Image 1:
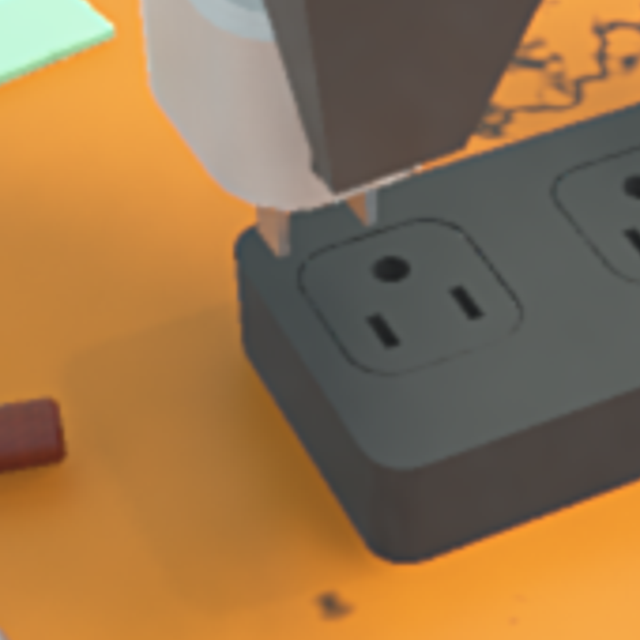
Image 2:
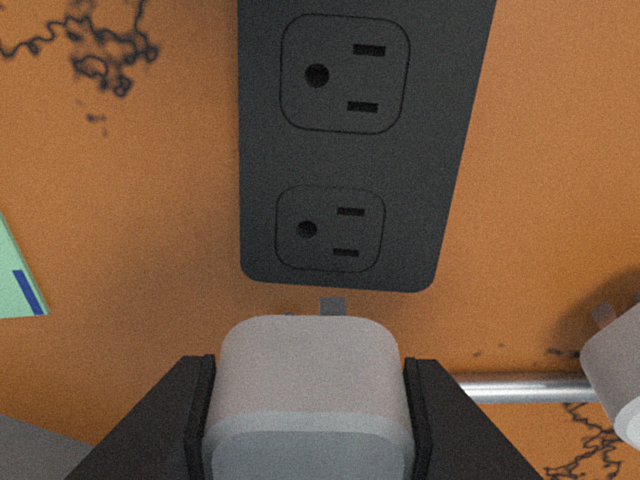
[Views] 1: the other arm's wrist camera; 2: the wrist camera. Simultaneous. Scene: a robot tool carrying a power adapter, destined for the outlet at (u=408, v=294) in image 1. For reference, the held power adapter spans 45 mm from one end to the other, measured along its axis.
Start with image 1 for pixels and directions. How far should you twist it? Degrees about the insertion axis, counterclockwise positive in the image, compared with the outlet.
-2.7

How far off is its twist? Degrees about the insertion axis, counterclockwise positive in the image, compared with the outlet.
+2.7

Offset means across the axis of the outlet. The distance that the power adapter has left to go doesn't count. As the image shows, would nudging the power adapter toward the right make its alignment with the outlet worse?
No

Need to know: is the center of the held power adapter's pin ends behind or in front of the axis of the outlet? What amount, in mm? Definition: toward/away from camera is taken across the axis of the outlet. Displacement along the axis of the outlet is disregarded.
in front, 2.6 mm

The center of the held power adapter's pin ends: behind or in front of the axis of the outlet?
in front

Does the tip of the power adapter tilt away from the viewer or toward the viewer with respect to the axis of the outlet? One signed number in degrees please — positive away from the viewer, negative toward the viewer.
+1.5
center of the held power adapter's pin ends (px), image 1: (299, 204)
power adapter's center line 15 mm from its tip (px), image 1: (295, 116)
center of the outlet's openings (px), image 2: (329, 231)
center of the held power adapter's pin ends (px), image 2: (310, 318)
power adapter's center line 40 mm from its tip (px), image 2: (308, 456)
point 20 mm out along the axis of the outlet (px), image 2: (327, 275)
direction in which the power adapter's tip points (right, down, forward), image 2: [0.00, -0.54, 0.84]
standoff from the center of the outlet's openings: 19.1 mm
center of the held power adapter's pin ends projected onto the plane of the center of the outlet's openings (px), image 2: (313, 273)
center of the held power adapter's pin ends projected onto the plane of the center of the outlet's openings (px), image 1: (306, 311)
